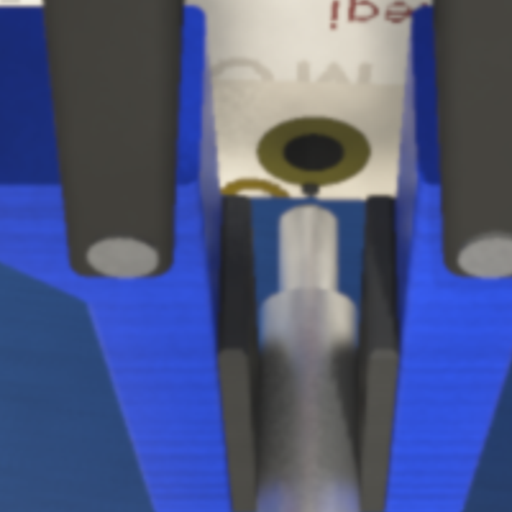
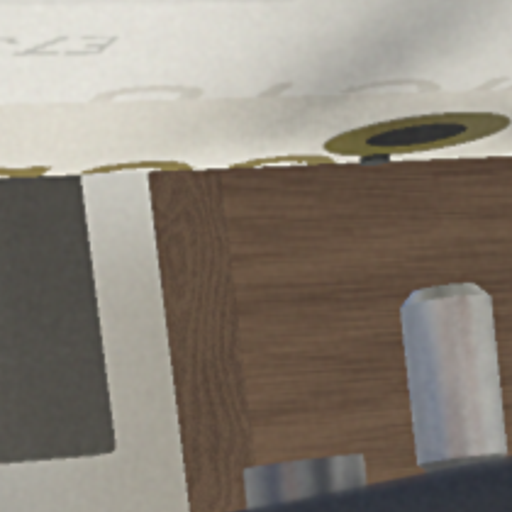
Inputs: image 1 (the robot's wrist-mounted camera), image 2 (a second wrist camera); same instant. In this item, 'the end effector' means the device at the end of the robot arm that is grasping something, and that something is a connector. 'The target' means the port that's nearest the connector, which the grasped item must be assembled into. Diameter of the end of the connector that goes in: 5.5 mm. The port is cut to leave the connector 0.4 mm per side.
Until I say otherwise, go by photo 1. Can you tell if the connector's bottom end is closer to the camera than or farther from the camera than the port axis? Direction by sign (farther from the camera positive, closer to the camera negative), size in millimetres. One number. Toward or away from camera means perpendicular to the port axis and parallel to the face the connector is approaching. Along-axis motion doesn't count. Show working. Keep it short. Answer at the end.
Photo 1: tip at (308, 216), port at (313, 152)
Photo 2: tip at (443, 288), port at (416, 134)
Let g be the gap along the axis, d the offset away from photo 1's camera, and s the offset to the right in photo 1
s ≈ -0.5 mm
In photo 1 it looks 6.1 mm out along the axis: 0.8 g + 0.61 d = 6.1
In photo 2 it looks 9.0 mm out along the axis: 0.98 g + 0.16 d + 0.08 s = 9.0
Solving: g = 9.7 mm, d = -2.7 mm
Answer: -2.7
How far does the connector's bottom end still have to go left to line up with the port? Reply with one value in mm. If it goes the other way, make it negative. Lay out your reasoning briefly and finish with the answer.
Tip at (308, 216), port at (313, 152)
Gap along the axis ≈ 9.6 mm
Pushed straight in, it lands at (308, 136)
Its miss has a component of 5.3 px left
Scale that way ≈ 10.03 px/mm
Offset = 5.3 / 10.03 = 0.5 mm
Answer: -0.5
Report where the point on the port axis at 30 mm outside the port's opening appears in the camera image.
(314, 416)
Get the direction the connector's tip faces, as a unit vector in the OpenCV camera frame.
[0.00, -0.89, 0.46]
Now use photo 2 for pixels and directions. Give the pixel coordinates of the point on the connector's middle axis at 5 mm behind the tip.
(452, 372)
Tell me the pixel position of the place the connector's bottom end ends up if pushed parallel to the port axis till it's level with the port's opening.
(426, 124)
